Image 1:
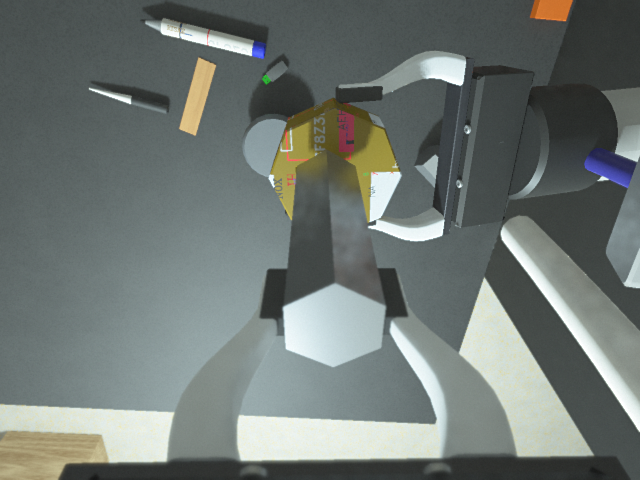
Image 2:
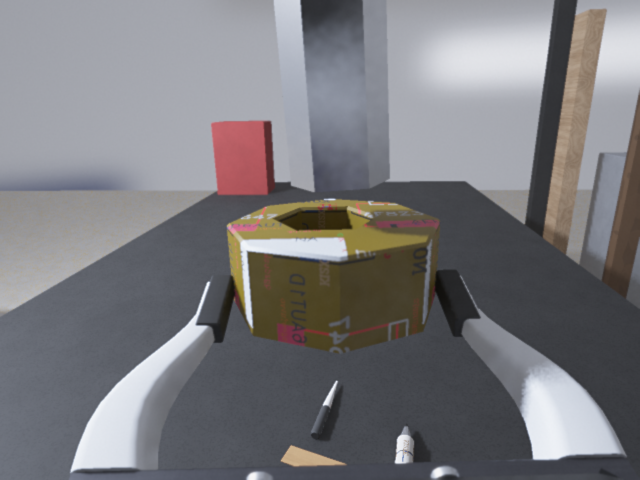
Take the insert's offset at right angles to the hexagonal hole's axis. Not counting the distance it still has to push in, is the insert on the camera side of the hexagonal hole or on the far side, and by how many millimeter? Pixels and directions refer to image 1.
On the camera side, 5.5 mm.
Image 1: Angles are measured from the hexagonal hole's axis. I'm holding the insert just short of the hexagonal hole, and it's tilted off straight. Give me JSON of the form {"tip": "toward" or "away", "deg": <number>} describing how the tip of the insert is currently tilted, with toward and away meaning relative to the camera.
{"tip": "toward", "deg": 3}
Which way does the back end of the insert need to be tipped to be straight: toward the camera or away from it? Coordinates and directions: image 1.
The back end needs to be tipped toward the camera.
